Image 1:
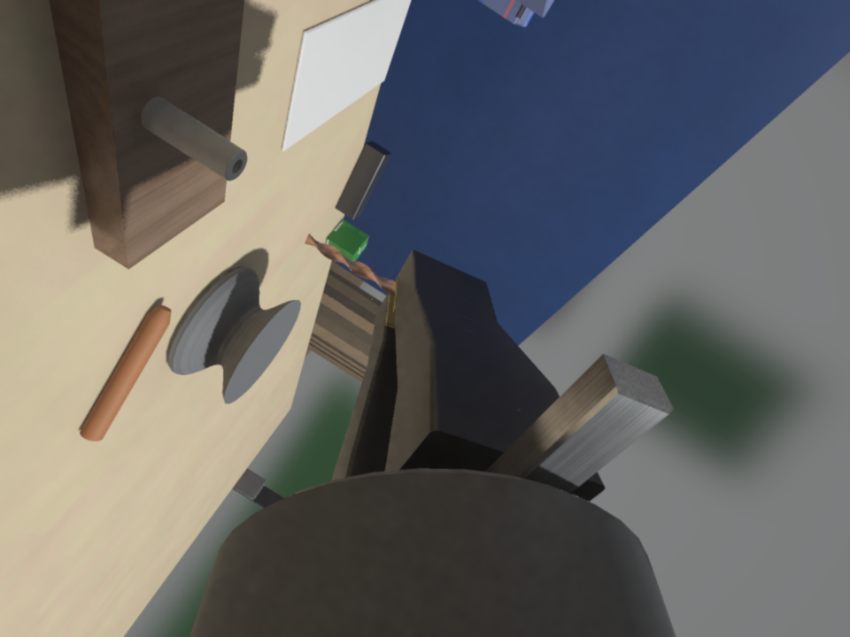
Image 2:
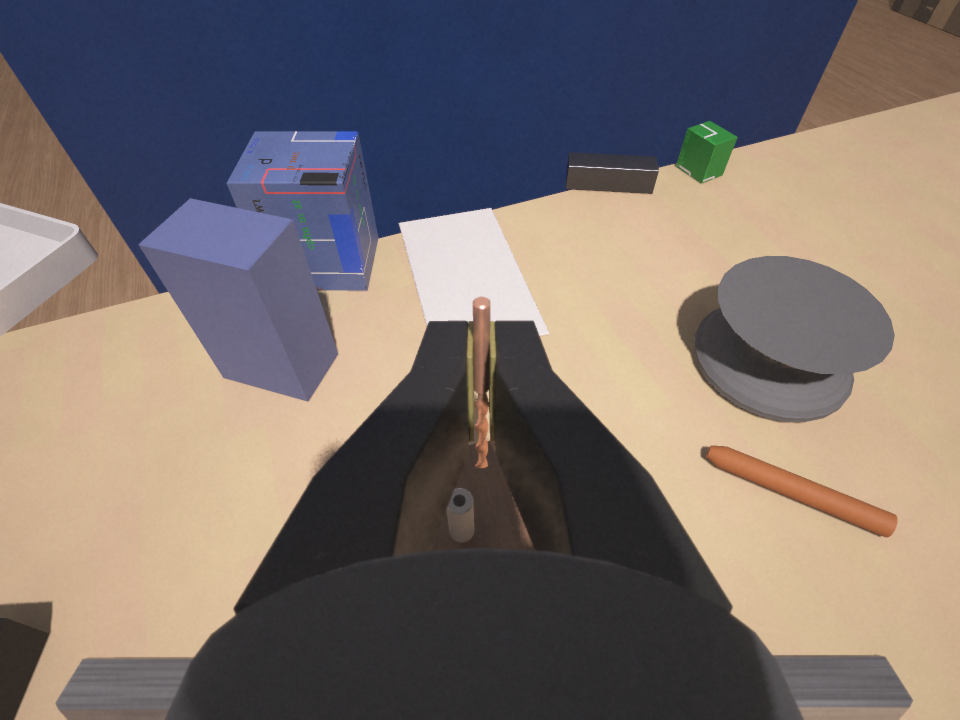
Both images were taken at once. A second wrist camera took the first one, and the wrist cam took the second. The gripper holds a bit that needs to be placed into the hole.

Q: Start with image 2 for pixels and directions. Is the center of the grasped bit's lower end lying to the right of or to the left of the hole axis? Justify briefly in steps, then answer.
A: Leading end at (481, 465), hole at (459, 500)
Gap along the axis ≈ 24.4 mm
Pushed straight in, it lands at (481, 501)
Its miss has a component of 22.1 px right
Scale that way ≈ 3.08 px/mm
Offset = 22.1 / 3.08 = 7.2 mm
=> Right
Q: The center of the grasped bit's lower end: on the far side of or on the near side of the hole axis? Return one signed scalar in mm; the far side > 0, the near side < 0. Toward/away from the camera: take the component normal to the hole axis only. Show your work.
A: Image 2: leading end at (481, 465), hole at (459, 500)
Image 1: leading end at (307, 238), hole at (237, 166)
Let g be the gap along the axis, d the offset away from image 2's camera, and s the offset to the right in image 2
s ≈ 7.2 mm
In image 2 it looks 9.1 mm out along the axis: 0.41 g + 0.91 d - 0.05 s = 9.1
In image 1 it looks 23.6 mm out along the axis: 0.91 g + 0.35 d + 0.23 s = 23.6
Solving: g = 24.3 mm, d = -0.6 mm
=> -0.6
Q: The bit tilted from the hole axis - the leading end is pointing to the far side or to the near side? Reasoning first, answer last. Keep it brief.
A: If it were straight, the bit would be seen about 28° from end-on
It's seen about 33° from end-on
Its tail end leans 33 - 28 = 5° to the far side, so its leading end points to the near side
=> Near side
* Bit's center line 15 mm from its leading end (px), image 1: (355, 266)
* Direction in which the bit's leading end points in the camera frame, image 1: [-0.86, -0.50, -0.10]
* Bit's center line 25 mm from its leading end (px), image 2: (481, 411)
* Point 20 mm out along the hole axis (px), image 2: (457, 472)
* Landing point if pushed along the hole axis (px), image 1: (230, 189)
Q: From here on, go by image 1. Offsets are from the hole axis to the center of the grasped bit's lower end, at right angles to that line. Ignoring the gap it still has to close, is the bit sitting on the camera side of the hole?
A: No
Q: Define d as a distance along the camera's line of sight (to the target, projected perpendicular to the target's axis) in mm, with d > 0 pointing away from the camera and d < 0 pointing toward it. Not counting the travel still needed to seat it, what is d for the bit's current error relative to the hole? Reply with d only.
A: 3.6
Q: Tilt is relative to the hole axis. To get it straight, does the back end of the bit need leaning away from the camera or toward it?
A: Toward the camera
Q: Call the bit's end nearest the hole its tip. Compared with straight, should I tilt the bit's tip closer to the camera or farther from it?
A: Farther from the camera.
